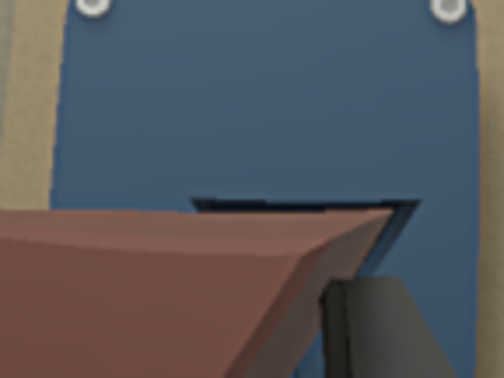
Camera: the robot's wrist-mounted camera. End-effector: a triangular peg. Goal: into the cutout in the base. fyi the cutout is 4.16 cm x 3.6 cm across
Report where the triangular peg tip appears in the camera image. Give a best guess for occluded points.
(254, 286)
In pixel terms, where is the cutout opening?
(303, 263)
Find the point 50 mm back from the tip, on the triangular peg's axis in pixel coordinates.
(155, 330)
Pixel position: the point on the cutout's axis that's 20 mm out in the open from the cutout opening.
(304, 280)
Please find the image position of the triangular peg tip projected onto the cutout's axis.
(304, 290)
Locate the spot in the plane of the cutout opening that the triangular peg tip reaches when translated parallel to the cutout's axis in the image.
(261, 259)
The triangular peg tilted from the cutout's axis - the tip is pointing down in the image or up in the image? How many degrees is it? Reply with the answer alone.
Down, 4°
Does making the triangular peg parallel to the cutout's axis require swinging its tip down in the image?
No
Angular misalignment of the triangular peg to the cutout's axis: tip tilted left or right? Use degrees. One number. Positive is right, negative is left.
9
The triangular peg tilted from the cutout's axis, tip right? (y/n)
Yes
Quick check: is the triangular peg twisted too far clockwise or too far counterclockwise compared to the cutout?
counterclockwise
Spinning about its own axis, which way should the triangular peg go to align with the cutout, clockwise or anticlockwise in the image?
It should go clockwise.
